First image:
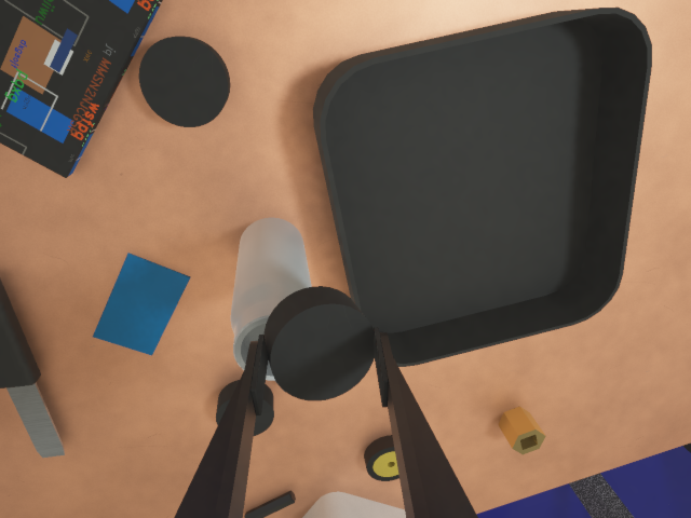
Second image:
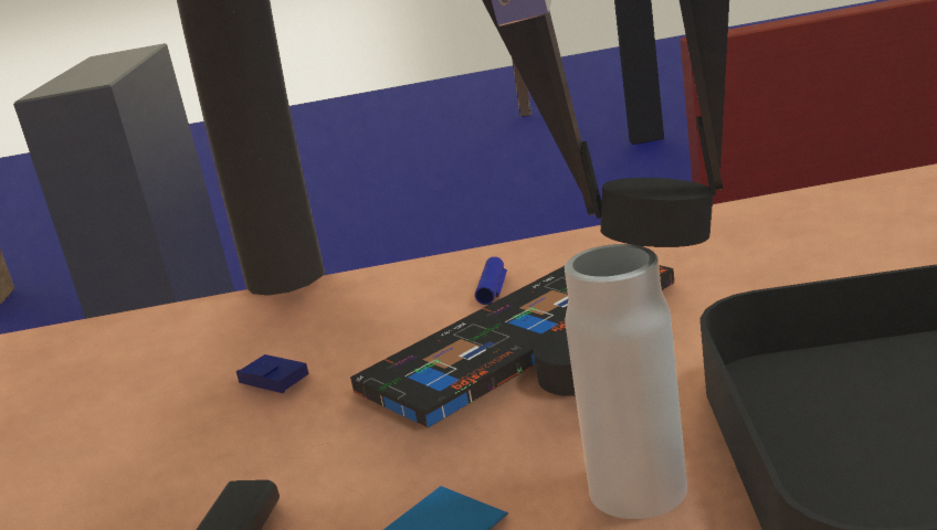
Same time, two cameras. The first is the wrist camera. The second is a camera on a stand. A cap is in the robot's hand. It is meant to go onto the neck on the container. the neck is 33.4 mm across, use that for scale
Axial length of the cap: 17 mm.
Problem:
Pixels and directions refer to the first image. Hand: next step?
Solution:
Tilt the cap's rear end 9 deg to the left and 7 deg away from the viewer, pivoting on its leading end. Shift the cap 15.9 mm to the left and 10.2 mm away from the viewer. Then slide it straight on.
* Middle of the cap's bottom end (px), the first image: (314, 332)
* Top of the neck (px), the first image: (275, 349)
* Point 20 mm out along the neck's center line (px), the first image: (276, 384)
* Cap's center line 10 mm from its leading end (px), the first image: (320, 345)
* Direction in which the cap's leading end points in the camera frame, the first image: [-0.30, -0.32, 0.90]
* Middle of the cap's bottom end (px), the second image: (654, 233)
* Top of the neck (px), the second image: (610, 261)
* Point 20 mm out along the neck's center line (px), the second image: (604, 208)
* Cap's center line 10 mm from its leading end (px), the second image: (656, 206)
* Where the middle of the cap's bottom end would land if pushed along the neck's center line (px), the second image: (655, 246)
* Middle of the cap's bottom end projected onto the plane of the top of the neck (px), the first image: (312, 324)
